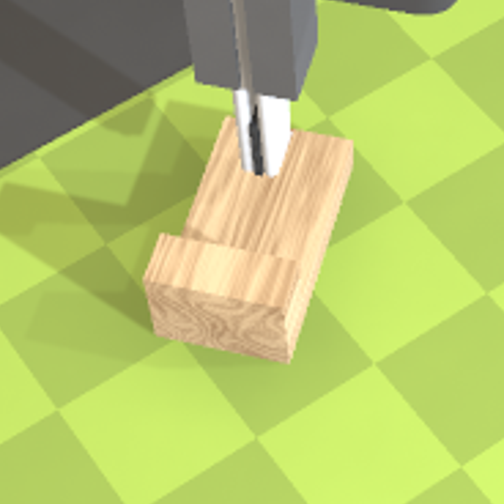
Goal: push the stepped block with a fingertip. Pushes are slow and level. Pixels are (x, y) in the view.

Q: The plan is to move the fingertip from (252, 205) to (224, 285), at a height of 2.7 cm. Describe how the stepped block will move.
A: It slides along with almost no turn.
